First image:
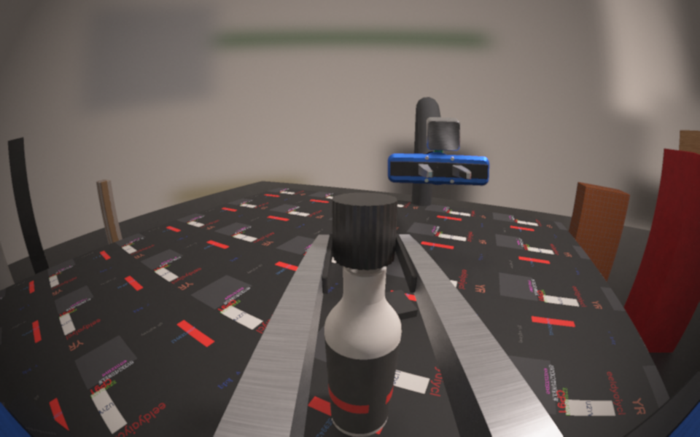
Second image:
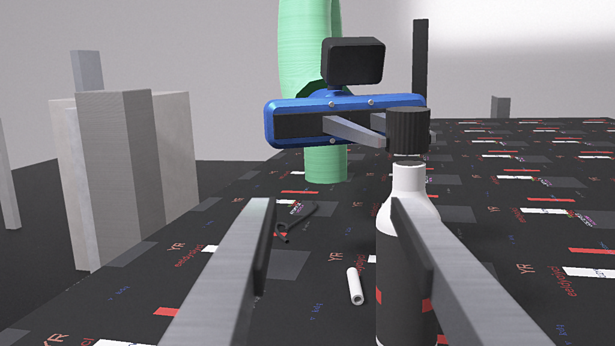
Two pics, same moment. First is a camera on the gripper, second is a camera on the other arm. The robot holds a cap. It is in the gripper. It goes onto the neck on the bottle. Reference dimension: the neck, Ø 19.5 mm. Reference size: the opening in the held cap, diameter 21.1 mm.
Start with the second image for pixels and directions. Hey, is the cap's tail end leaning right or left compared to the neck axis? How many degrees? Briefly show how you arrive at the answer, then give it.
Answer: Lower end at (406, 150)
20 mm back along its center line: (407, 117)
If it were straight, that would be at (407, 117)
The difference has a component of 0.5 px right
At about 1.71 px/mm, that's 0.5 / 1.71 = 0.3 mm
Its tail end leans asin(0.3 / 20) = 1° that way, so its lower end points left
So: right, 1 degree

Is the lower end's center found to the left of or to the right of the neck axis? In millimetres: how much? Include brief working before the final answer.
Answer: Lower end at (406, 150), neck at (409, 163)
Gap along the axis ≈ 7.1 mm
Pushed straight on, it lands at (406, 161)
Its miss has a component of 2.7 px left
Scale that way ≈ 1.69 px/mm
Offset = 2.7 / 1.69 = 1.6 mm
So: left, 1.6 mm

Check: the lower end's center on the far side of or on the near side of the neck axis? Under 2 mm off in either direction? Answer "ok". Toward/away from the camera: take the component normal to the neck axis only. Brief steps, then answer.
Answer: The second image: lower end at (406, 150), neck at (409, 163)
The first image: lower end at (363, 256), neck at (364, 265)
Let g be the gap along the axis, d the offset away from the second image's camera, and s the offset to the right in the second image
s ≈ -1.6 mm
In the second image it looks 8.0 mm out along the axis: 0.98 g + 0.21 d = 8.0
In the first image it looks 3.8 mm out along the axis: 0.89 g - 0.43 d + 0.17 s = 3.8
Solving: g = 7.1 mm, d = 5.1 mm
So: far side

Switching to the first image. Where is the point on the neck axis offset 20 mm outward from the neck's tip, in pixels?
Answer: (365, 223)

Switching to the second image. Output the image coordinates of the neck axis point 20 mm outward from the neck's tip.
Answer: (409, 130)

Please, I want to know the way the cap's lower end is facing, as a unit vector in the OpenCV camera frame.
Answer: [0.03, 0.96, 0.26]

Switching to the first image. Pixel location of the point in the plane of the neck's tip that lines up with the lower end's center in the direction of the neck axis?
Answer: (363, 271)

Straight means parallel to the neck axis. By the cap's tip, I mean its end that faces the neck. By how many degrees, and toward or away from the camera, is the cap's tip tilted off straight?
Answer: 2 degrees, toward the camera.

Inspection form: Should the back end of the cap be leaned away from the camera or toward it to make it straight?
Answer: The back end should be leaned 2° toward the camera.
